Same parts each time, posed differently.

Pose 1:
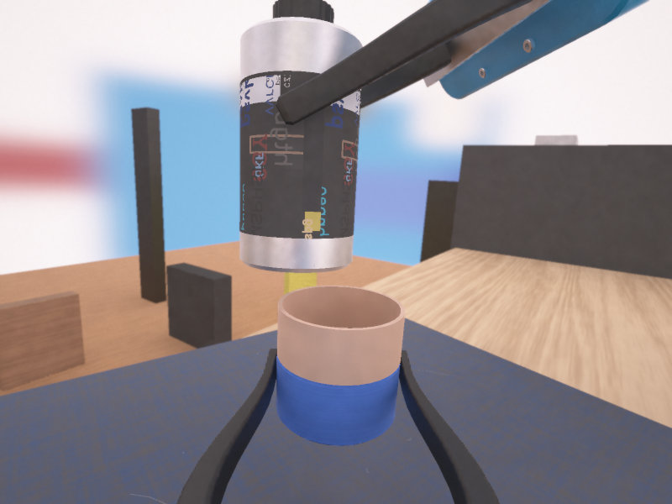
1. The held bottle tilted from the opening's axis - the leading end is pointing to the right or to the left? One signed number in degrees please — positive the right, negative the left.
0
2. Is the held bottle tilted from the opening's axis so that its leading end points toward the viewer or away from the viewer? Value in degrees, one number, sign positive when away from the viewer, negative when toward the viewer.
-3
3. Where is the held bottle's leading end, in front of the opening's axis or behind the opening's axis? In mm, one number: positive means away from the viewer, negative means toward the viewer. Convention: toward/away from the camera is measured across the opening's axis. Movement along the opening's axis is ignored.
+8.7
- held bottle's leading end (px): (296, 262)
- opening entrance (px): (341, 304)
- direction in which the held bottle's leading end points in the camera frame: [-0.04, 0.99, 0.16]
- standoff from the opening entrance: 15.8 mm

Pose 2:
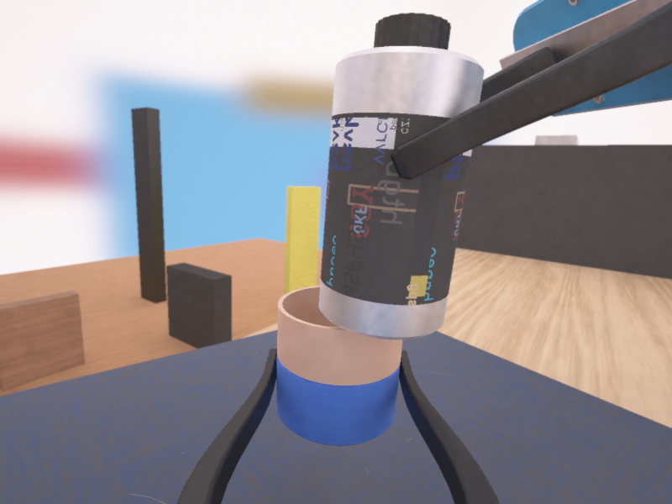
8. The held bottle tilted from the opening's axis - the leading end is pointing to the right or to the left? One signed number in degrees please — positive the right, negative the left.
-2
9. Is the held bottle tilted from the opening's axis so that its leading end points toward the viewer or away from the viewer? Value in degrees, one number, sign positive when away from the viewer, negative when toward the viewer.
+2
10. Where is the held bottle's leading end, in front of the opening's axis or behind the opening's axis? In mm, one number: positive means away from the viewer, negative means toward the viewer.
-10.9
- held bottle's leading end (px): (379, 313)
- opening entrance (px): (341, 304)
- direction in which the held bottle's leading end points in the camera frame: [-0.07, 0.97, 0.25]
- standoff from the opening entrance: 1.5 mm

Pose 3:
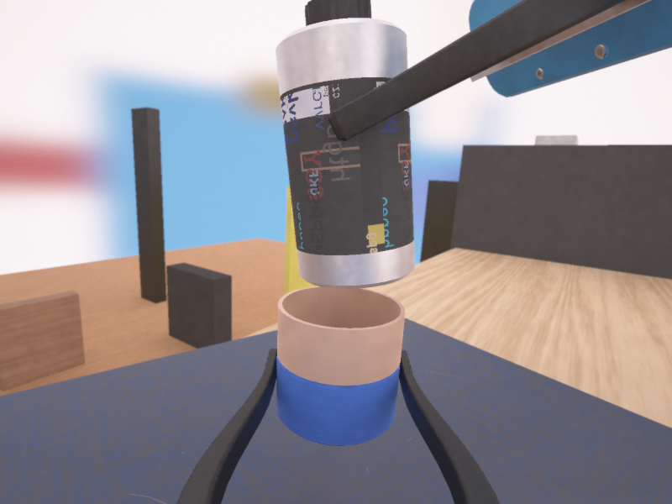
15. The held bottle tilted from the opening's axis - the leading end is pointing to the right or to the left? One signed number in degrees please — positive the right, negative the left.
+8
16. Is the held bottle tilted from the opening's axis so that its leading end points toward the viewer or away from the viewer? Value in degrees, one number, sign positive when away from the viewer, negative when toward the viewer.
+1
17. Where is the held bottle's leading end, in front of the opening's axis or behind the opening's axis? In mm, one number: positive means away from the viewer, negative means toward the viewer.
+3.4
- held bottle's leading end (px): (356, 271)
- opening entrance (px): (341, 304)
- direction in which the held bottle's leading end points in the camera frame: [0.09, 0.97, 0.23]
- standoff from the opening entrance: 14.0 mm
